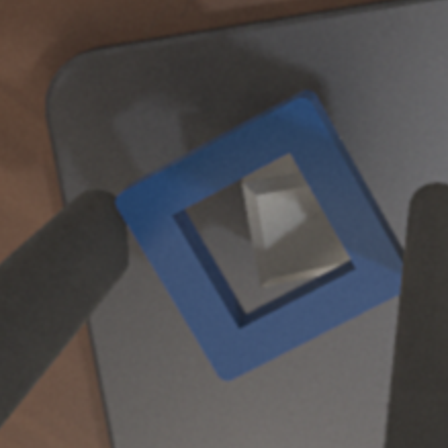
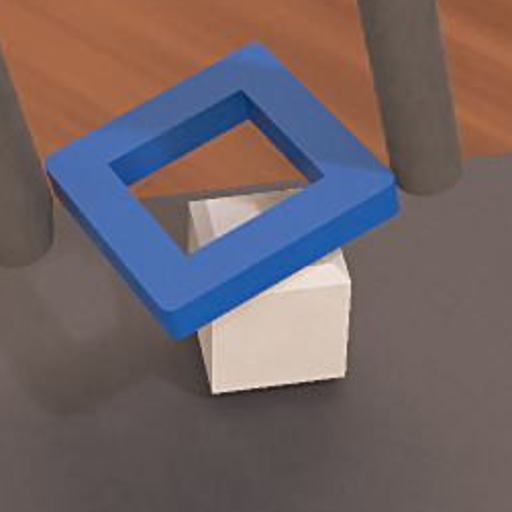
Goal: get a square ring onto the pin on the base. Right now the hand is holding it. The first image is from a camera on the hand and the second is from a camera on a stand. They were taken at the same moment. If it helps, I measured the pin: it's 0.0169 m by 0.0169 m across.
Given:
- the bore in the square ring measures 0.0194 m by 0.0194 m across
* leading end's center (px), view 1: (270, 229)
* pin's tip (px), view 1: (306, 228)
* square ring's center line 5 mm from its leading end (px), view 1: (264, 241)
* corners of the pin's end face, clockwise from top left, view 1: (256, 195), (342, 179), (355, 261), (270, 278)
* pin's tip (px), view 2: (268, 231)
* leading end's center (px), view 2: (222, 199)
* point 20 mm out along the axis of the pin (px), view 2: (272, 111)
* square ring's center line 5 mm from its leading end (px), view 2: (215, 172)
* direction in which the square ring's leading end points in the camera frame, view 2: [0.22, 0.69, 0.68]
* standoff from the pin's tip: 4.0 mm
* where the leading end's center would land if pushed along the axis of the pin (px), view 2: (222, 223)
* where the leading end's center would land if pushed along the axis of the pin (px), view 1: (269, 220)
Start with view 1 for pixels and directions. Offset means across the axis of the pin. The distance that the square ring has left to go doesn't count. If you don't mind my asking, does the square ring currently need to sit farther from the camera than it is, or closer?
farther
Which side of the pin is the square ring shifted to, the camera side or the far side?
The camera side, 2.2 mm.
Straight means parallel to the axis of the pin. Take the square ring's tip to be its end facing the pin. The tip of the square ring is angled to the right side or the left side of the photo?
It is angled to the right side.
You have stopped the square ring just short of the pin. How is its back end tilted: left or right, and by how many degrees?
Left, 11°
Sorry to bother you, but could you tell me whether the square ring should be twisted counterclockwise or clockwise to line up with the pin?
Clockwise
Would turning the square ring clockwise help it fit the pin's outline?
Yes.
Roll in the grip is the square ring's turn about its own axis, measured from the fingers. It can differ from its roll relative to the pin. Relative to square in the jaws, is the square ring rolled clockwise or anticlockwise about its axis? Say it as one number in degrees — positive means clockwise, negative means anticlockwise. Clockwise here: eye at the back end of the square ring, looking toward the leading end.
-27
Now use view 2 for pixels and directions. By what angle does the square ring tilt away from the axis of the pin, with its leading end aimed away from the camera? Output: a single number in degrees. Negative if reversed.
2
